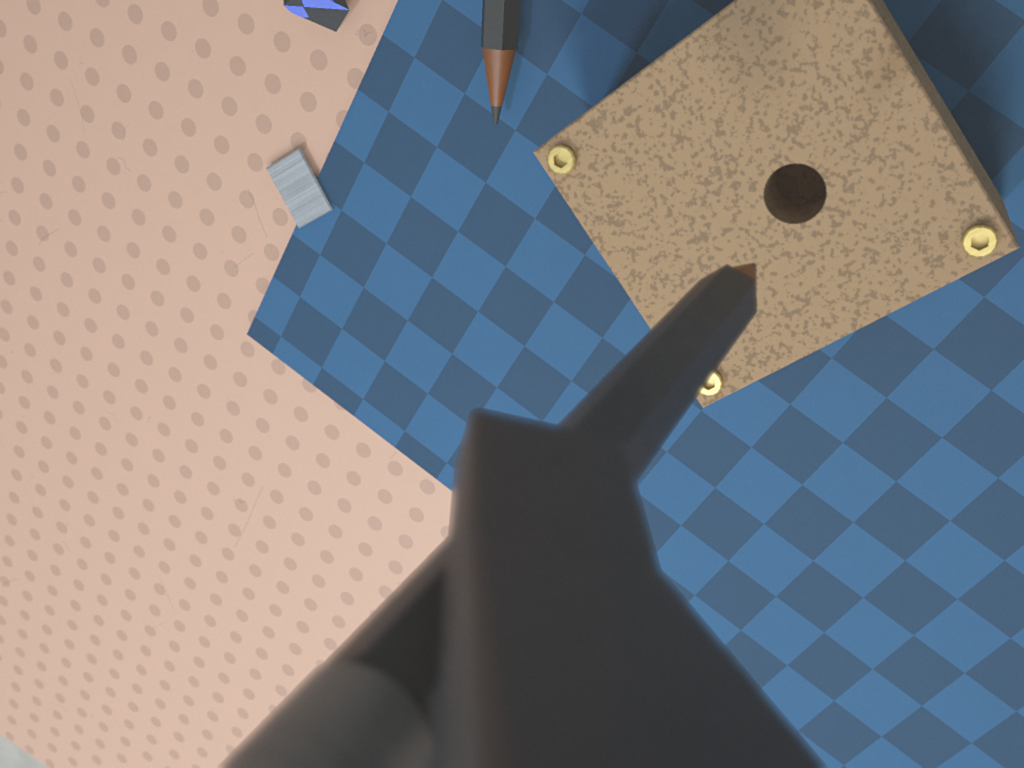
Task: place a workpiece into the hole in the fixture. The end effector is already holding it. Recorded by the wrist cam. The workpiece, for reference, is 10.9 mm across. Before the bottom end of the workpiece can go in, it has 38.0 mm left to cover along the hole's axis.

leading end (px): [753, 265]
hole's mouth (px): [794, 194]
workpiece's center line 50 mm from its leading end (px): [679, 353]
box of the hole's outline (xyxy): [763, 163, 826, 223]
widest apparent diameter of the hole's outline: 64 px
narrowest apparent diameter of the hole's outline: 60 px
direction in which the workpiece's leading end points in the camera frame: [0.42, -0.35, 0.84]
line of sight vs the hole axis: 12.8°
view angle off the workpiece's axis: 18.3°
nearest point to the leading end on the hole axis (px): [771, 236]
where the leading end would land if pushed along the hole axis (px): [779, 219]
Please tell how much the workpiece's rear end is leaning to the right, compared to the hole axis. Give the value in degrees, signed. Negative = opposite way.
-3.3
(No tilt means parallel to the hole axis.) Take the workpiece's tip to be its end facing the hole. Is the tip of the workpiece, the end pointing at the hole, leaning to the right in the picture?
Yes
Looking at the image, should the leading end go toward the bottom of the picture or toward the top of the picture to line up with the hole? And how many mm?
up, 5.8 mm
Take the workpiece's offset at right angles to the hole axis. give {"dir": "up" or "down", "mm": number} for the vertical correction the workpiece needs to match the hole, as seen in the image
{"dir": "up", "mm": 5.8}
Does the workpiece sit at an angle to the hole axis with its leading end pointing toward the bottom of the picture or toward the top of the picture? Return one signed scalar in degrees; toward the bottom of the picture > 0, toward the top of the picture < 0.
0.8
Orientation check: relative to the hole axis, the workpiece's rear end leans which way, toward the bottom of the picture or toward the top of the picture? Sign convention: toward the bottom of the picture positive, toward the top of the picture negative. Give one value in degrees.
-0.8
